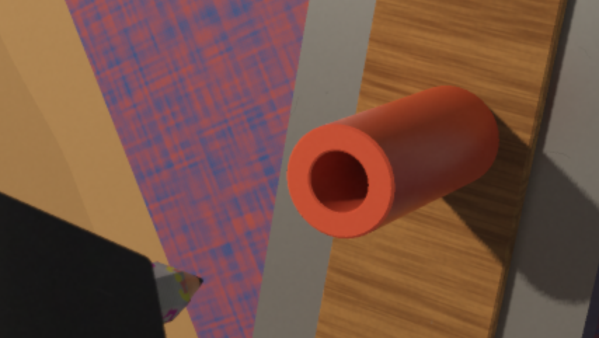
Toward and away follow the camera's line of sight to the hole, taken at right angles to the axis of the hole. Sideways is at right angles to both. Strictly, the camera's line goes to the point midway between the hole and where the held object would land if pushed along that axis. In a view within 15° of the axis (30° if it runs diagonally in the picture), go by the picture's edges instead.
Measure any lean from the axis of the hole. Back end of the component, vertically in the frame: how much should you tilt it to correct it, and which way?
4°, down

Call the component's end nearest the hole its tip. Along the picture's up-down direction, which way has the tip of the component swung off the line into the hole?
Downward

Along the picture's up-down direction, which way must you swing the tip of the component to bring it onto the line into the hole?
Upward

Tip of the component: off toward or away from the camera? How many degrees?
Away, 5°

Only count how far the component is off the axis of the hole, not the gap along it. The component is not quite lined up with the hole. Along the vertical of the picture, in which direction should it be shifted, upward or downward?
Upward

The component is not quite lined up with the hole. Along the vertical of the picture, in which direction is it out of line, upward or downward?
Downward

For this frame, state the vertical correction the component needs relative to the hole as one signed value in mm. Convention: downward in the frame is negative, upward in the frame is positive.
+4.7 mm
